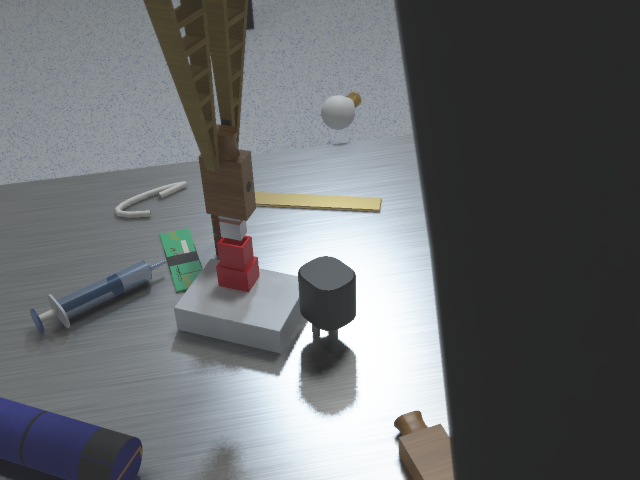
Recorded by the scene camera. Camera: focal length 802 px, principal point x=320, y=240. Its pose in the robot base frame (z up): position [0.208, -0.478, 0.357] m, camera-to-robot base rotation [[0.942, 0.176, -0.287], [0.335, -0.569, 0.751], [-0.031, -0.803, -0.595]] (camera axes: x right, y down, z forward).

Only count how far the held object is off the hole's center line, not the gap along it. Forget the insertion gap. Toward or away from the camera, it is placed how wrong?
Too much toward the camera
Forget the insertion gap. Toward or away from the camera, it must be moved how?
Away from the camera
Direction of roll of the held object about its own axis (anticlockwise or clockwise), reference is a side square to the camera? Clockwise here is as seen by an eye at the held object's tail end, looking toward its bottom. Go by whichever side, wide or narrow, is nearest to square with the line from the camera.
Clockwise
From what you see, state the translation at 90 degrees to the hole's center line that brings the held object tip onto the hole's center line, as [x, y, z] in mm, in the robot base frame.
[-17.2, 31.4, 0.0]
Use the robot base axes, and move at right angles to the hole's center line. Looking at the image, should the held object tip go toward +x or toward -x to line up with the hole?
-x
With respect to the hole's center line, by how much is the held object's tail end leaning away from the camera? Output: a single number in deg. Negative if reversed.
0
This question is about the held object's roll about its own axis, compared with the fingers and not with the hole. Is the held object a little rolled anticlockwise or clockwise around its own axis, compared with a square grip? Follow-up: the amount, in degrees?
Anticlockwise, 6°
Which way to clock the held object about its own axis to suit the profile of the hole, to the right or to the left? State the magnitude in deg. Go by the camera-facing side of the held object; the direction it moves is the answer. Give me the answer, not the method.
0°
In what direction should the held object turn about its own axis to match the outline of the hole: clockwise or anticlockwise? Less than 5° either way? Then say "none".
none
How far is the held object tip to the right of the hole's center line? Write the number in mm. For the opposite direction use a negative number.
0.2
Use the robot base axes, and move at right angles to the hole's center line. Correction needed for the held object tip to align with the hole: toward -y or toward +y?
+y
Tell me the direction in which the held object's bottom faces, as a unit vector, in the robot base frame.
[0.00, 0.00, -1.00]
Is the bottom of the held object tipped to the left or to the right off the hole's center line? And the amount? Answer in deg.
0°
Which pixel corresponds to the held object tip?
x=234, y=234
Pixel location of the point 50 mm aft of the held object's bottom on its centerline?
x=225, y=161
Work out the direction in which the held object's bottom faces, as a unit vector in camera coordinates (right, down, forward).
[0.03, 0.80, 0.60]
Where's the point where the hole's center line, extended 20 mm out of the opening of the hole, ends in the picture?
x=231, y=214
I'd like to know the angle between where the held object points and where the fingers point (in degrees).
0°
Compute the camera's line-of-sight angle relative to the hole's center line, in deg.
54°
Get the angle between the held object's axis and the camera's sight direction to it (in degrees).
54°
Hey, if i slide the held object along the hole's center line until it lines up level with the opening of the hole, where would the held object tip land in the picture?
x=238, y=274
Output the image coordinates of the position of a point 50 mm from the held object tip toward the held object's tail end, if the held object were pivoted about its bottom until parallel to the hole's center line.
x=225, y=160
